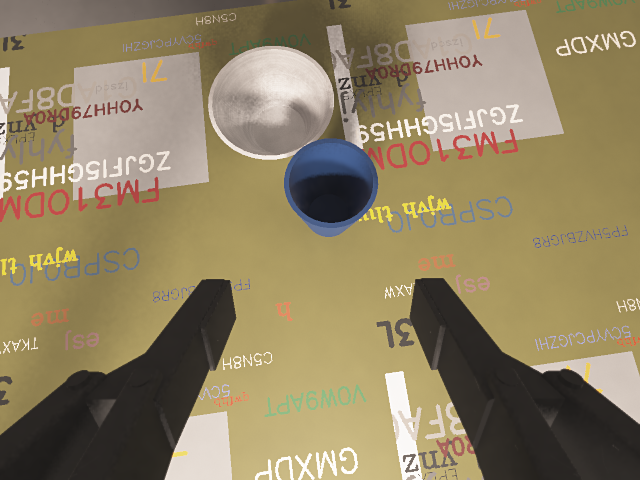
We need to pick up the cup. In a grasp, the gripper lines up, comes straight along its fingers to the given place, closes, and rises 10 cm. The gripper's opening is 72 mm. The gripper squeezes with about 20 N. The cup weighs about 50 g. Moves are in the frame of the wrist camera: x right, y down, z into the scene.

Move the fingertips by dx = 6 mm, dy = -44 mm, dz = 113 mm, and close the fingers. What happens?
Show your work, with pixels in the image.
Open fingertips: (283, 215) and (374, 214)
Their height above the table: 54 mm
Way in: clear.
The fingers overlap it by 37 mm from their tips.
Width at the pads: 56 mm
Once gripped, the pads press on it about 15° from head-on.
Weight: about 50 g
Center of mass: (329, 201)
The pads can hold that.
Answer: It's held firmly, and lifts cleanly.

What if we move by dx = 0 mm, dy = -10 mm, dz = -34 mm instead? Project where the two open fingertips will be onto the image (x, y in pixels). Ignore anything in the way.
(198, 290) and (450, 288)

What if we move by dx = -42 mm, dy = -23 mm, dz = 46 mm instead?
(183, 242) and (310, 241)
